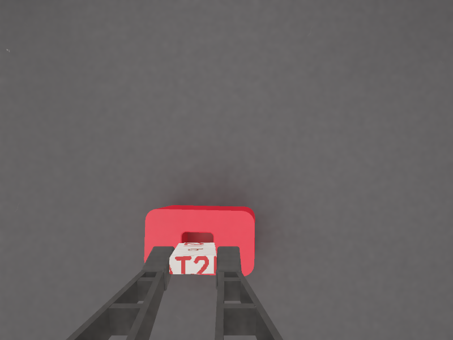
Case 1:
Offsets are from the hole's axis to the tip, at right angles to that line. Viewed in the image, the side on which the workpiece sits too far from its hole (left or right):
Right
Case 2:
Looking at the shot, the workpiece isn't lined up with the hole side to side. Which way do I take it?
Left
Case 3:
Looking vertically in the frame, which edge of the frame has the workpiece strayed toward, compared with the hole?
The top edge
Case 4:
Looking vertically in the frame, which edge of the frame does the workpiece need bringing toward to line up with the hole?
The bottom edge
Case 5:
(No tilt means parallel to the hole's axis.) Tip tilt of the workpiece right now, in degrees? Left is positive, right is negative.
+10°
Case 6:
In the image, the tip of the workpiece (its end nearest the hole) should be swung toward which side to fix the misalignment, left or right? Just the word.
right
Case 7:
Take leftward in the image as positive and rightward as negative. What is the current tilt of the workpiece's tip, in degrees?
10°
